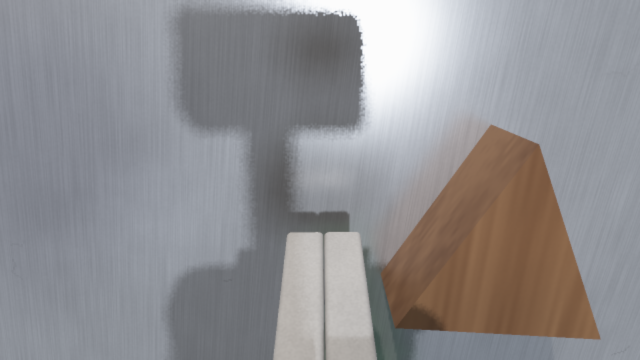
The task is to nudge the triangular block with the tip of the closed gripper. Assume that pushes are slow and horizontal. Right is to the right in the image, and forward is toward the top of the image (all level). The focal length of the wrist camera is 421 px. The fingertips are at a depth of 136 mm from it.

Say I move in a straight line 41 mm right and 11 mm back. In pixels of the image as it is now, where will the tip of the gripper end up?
[447, 281]

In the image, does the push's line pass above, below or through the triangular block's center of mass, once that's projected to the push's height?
Below it

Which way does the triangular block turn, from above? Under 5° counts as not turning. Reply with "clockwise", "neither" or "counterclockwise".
counterclockwise

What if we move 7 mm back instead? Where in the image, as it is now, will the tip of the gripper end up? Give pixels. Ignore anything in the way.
[323, 270]

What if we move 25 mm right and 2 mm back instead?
[400, 257]
